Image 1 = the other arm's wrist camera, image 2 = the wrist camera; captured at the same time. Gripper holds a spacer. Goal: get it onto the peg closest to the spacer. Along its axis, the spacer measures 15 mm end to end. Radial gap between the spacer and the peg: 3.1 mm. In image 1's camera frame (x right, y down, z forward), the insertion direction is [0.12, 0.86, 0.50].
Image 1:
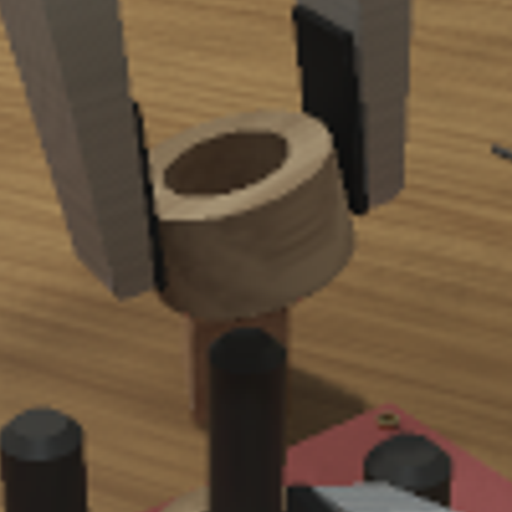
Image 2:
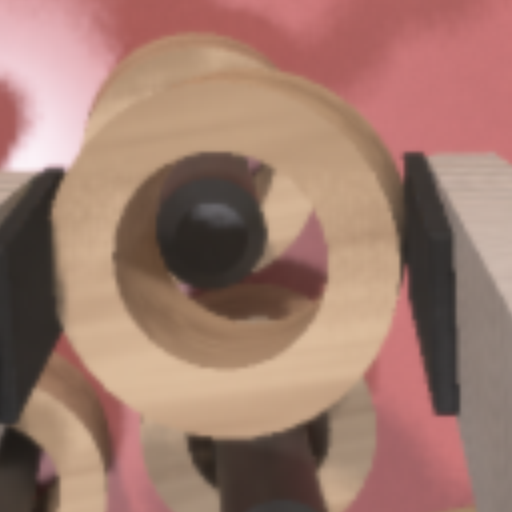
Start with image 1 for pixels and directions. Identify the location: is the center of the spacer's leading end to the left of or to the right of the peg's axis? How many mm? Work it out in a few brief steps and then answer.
Leading end at (254, 261), peg at (246, 339)
Gap along the axis ≈ 9.4 mm
Pushed straight on, it lands at (255, 322)
Its miss has a component of 9.0 px right
Scale that way ≈ 7.36 px/mm
Offset = 9.0 / 7.36 = 1.2 mm
=> right, 1.2 mm
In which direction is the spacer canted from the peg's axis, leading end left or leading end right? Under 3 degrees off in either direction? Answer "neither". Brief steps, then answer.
Leading end at (254, 261)
10 mm back along its center line: (236, 197)
If it were straight, that would be at (253, 193)
The difference has a component of 17.5 px left
At about 7.6 px/mm, that's 17.5 / 7.6 = 2.3 mm
Its back end leans asin(2.3 / 10) = 13° that way, so its leading end points right
=> right
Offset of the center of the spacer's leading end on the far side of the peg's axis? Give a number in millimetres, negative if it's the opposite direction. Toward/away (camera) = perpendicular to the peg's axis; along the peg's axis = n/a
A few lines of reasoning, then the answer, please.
Image 1: leading end at (254, 261), peg at (246, 339)
Image 2: leading end at (250, 226), peg at (211, 239)
Let g be the gap along the axis, d the offset away from image 1's camera, and s the offset to the right in image 1
s ≈ 1.2 mm
In image 1 it looks 10.4 mm out along the axis: 0.86 g + 0.51 d = 10.4
In image 2 it looks -0.6 mm out along the axis: 0.25 g - 0.8 d + 0.55 s = -0.6
Solving: g = 9.4 mm, d = 4.5 mm
=> +4.5
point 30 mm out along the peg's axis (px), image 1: (243, 134)
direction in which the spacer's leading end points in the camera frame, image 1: [0.35, 0.81, 0.46]
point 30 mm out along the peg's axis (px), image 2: (227, 340)
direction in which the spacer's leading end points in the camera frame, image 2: [0.21, -0.04, 0.98]
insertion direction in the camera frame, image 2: [-0.02, -0.11, 0.99]
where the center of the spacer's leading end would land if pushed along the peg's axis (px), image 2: (243, 201)
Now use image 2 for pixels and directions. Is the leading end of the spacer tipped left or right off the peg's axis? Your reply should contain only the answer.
right
